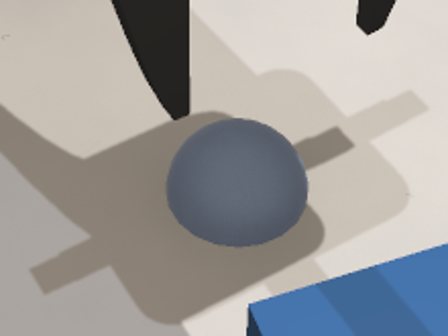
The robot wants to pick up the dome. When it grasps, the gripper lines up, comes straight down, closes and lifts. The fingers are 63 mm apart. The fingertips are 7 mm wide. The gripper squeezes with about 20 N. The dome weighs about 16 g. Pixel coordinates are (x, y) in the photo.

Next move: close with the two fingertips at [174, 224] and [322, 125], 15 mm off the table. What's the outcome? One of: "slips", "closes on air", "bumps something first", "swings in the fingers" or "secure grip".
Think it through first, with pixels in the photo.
Way in: clear.
The fingers overlap it by 8 mm from their tips.
They meet a corner or a slope.
That's too steep for friction to hold.
Answer: slips
